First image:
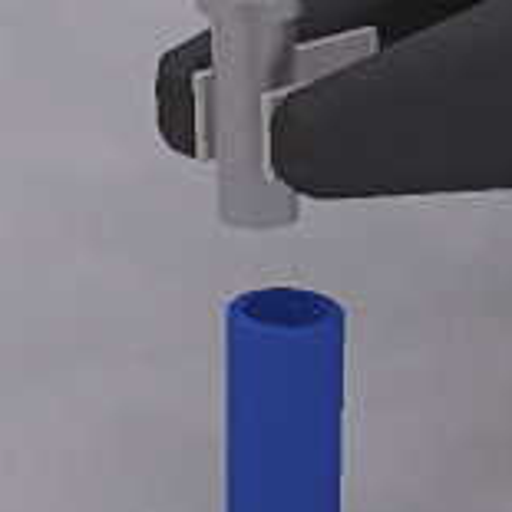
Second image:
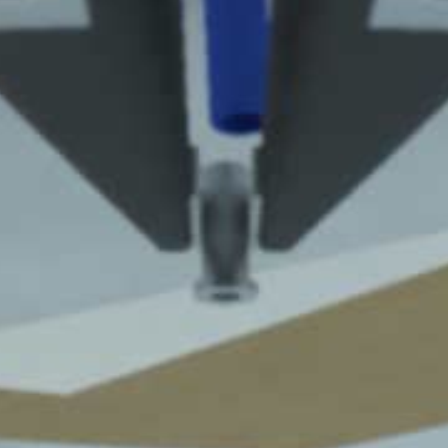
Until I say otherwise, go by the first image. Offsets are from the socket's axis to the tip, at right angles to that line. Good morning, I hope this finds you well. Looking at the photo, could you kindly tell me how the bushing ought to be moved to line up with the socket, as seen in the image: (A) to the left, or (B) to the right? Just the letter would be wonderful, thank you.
B

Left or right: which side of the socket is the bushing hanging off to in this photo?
left

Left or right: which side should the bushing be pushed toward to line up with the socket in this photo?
right

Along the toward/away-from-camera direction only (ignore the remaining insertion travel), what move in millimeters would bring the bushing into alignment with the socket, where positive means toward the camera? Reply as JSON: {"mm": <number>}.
{"mm": 2.3}

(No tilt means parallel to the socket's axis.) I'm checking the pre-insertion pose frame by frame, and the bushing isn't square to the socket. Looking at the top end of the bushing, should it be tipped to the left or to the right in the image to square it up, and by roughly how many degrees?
To the right, about 2°

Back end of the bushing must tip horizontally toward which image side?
Right
